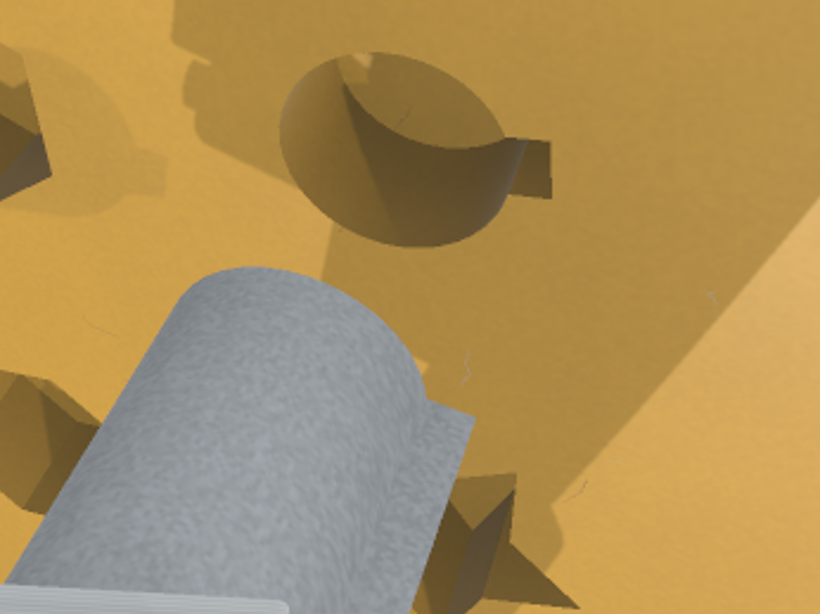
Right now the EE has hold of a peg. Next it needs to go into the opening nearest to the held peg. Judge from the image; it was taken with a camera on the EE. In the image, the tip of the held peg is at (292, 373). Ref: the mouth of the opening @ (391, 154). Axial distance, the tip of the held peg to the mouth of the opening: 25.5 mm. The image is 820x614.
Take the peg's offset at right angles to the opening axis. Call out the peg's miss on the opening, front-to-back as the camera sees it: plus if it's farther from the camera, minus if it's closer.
+0.7 mm
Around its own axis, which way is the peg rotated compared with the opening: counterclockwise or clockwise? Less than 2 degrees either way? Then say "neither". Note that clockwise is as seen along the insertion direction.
clockwise
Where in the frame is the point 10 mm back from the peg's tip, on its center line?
(240, 478)
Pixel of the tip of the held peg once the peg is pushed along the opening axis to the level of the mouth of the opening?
(396, 164)
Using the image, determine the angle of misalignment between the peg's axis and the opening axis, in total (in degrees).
0.0
